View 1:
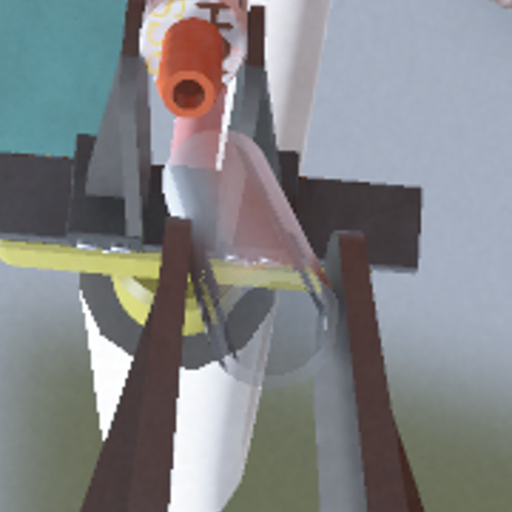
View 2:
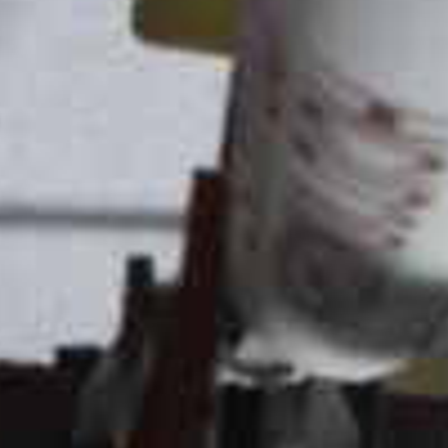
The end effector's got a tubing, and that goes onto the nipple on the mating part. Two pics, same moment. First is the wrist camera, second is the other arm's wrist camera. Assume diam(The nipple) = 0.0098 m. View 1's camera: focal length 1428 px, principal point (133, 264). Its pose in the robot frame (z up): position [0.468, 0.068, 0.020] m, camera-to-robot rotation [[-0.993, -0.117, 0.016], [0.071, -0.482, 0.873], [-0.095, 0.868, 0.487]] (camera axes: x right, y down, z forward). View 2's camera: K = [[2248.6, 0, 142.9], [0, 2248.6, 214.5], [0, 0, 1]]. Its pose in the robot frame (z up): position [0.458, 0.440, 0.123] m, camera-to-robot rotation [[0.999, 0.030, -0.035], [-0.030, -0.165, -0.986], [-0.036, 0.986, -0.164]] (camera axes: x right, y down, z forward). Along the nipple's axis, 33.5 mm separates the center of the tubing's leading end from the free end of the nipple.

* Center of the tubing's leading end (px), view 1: (215, 178)
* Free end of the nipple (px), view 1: (188, 94)
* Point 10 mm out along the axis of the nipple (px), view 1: (185, 123)
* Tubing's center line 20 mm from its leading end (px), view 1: (240, 241)
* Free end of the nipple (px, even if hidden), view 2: (333, 300)
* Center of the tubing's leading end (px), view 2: (268, 313)
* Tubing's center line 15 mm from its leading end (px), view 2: (242, 315)
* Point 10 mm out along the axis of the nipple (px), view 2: (326, 318)
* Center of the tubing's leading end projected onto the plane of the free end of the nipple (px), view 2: (279, 251)
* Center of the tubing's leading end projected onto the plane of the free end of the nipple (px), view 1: (221, 74)
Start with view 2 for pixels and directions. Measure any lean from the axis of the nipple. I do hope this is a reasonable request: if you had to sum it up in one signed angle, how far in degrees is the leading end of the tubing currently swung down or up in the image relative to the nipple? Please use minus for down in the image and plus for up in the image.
-7.4°
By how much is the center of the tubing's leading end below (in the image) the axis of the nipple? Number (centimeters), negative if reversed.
-0.4
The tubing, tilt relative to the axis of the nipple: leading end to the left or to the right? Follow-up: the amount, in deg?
8.4 degrees right
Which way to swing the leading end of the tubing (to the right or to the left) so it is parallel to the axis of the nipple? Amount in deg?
8.4 degrees left
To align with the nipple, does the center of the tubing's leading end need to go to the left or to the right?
Right
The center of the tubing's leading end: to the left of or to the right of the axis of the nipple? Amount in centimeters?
0.4 cm left
